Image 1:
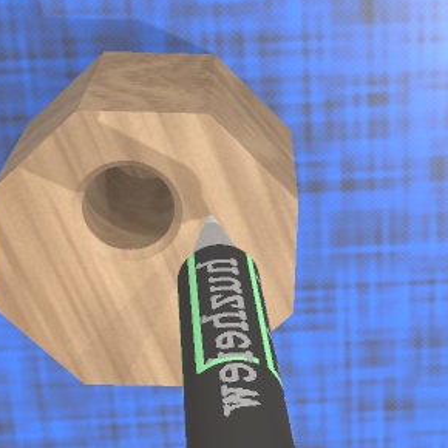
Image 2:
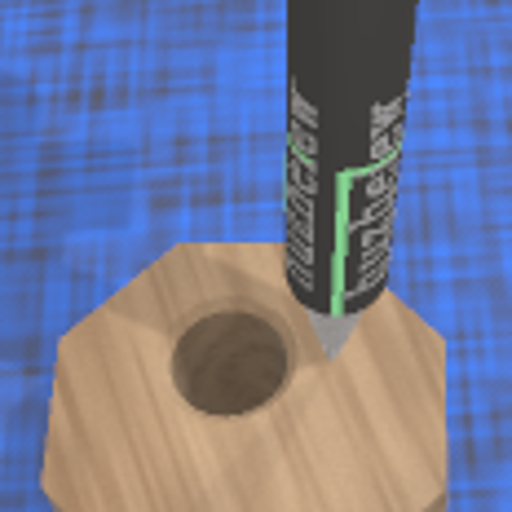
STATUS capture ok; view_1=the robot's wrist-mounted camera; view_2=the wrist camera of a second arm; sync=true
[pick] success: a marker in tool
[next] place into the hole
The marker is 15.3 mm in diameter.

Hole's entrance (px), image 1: (127, 211)
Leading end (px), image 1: (209, 218)
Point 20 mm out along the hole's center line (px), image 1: (115, 255)
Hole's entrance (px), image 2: (227, 357)
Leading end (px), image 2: (331, 356)
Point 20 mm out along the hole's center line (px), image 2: (211, 297)
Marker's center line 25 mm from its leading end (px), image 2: (336, 279)
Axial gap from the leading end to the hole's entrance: 1.3 mm
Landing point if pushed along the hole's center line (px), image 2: (332, 360)
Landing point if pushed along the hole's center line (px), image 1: (210, 215)
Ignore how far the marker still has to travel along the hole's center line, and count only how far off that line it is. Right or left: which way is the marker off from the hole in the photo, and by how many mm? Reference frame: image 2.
Right, 16.8 mm
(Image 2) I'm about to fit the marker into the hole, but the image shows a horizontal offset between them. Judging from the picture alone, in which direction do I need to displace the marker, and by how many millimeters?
Left, 16.8 mm.
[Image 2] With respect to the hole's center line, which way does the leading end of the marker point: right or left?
Left
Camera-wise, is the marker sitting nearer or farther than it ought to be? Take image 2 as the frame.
nearer
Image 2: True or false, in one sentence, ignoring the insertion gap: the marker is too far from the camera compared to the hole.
False, it is not too far from the camera.
